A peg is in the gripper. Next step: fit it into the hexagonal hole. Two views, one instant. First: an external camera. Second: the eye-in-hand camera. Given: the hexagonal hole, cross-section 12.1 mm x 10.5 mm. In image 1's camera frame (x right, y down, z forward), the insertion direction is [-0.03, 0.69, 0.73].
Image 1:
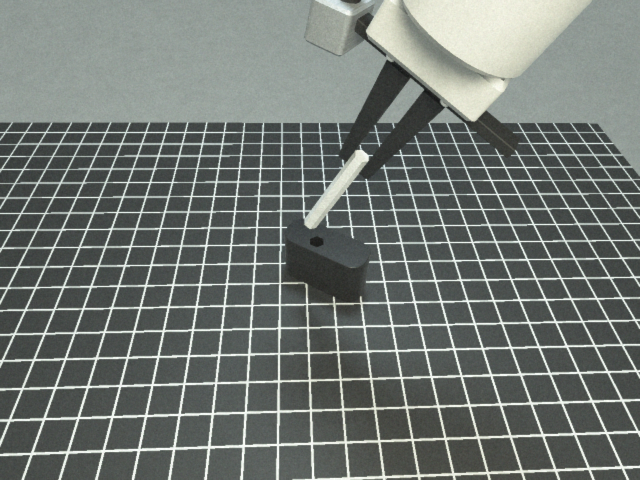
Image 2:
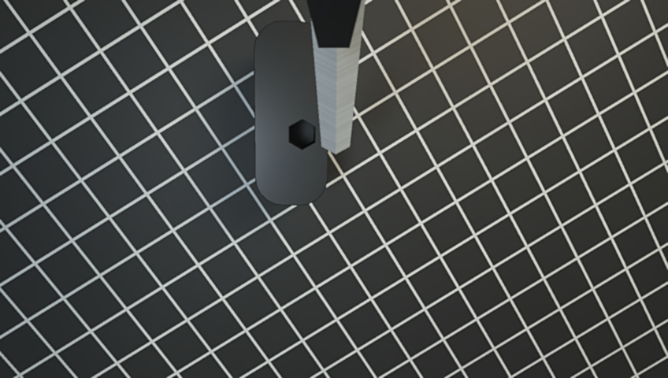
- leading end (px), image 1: (310, 223)
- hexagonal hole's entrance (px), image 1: (316, 241)
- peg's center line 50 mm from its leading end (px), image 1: (342, 181)
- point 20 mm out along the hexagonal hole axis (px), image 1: (317, 223)
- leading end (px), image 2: (335, 138)
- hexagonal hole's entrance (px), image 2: (302, 134)
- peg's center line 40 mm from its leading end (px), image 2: (336, 70)
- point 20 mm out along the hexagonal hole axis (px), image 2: (302, 136)
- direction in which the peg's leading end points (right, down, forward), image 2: [0.00, 0.26, 0.97]
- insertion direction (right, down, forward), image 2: [-0.08, -0.17, 0.98]
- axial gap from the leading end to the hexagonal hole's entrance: 28.7 mm
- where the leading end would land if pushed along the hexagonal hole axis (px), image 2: (329, 135)
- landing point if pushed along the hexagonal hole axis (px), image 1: (309, 250)

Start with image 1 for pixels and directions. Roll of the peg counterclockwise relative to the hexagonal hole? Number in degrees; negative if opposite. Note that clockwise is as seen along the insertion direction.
0

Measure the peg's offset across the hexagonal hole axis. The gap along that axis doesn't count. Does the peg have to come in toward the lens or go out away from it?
out

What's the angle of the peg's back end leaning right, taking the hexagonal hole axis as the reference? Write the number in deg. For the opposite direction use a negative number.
+24

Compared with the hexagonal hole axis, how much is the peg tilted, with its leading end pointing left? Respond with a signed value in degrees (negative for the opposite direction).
+24

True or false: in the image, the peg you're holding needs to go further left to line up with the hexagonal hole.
False

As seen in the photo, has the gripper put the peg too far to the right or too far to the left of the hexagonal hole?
It has put it too far to the left.

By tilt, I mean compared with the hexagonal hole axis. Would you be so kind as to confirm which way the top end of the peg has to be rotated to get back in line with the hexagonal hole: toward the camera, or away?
Away

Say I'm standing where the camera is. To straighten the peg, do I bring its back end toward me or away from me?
Away

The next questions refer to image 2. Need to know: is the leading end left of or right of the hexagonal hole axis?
right

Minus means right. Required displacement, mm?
10.6 mm

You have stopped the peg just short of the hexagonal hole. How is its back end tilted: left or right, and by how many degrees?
Left, 4°

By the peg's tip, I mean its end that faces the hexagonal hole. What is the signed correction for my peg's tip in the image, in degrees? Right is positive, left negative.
-4°

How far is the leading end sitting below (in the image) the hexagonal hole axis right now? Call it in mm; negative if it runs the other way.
+0.6
